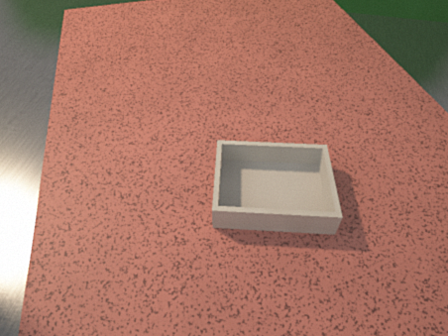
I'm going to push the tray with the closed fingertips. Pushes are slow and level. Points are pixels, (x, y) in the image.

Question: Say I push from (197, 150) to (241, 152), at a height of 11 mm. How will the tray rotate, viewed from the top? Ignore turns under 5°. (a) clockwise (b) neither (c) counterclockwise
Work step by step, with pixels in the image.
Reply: In the image, it goes mostly right.
The center of mass is at (271, 186).
The push's line passes above the center of mass.
Pushing right, above the center of mass, turns it clockwise.
Answer: a
